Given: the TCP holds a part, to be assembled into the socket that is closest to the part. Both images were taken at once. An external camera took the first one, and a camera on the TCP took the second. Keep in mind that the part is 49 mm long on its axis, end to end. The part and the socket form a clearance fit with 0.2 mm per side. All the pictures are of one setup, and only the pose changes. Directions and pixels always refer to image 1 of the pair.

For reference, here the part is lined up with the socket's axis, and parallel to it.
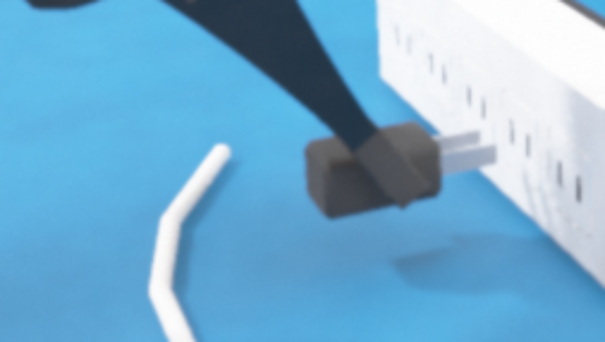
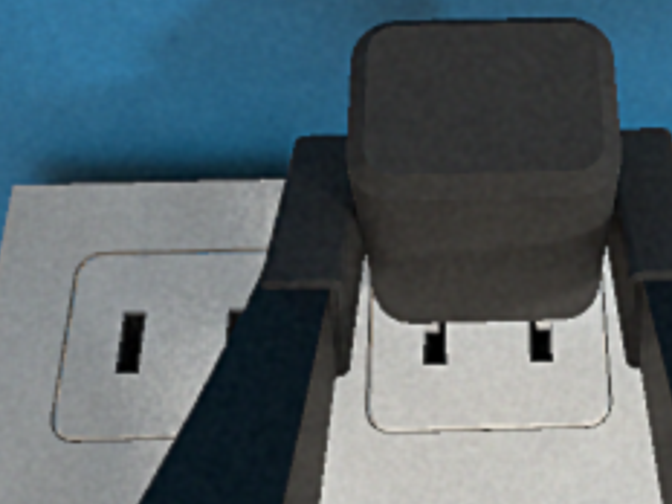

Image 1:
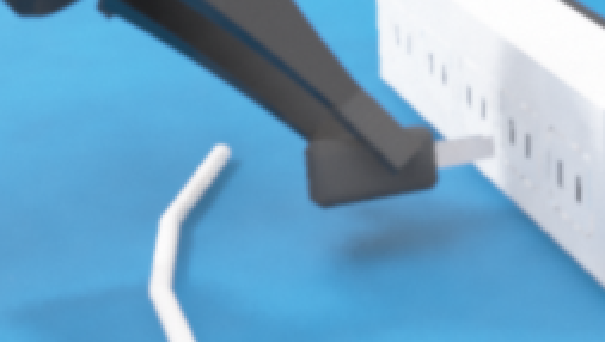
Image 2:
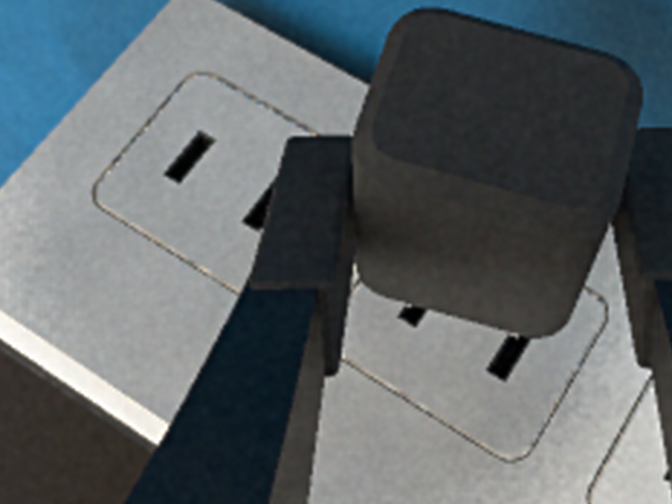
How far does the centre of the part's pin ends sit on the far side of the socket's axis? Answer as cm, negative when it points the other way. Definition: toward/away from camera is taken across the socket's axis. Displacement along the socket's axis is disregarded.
0.00
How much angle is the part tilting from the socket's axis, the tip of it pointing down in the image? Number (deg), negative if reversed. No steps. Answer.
2
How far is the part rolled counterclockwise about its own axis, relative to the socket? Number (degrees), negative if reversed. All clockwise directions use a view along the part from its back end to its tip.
17
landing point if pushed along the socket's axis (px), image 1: (519, 139)

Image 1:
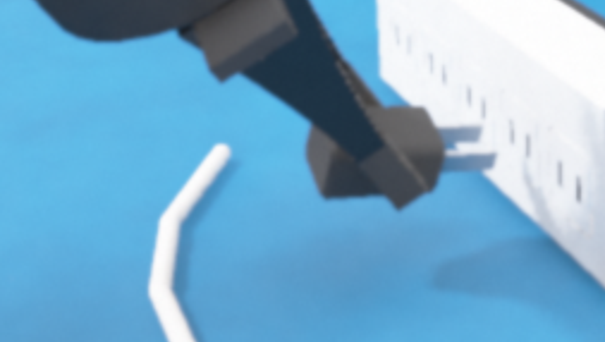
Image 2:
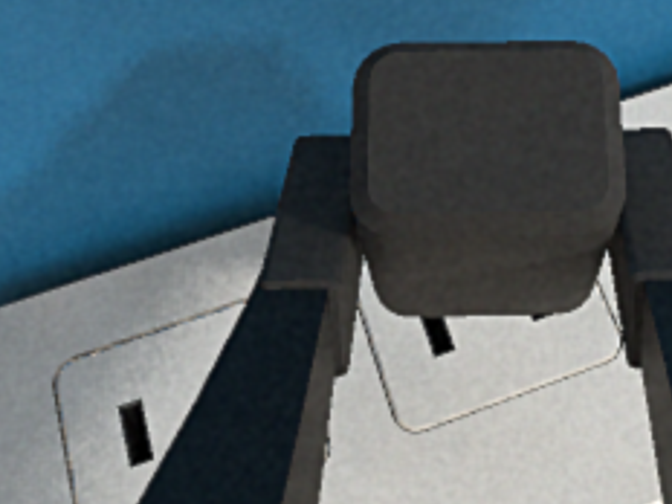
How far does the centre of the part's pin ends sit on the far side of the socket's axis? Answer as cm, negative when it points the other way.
0.00
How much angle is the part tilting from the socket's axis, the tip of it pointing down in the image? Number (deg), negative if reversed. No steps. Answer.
8
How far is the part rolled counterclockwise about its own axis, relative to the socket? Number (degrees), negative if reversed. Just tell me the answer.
-19
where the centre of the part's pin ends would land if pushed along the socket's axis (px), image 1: (519, 139)
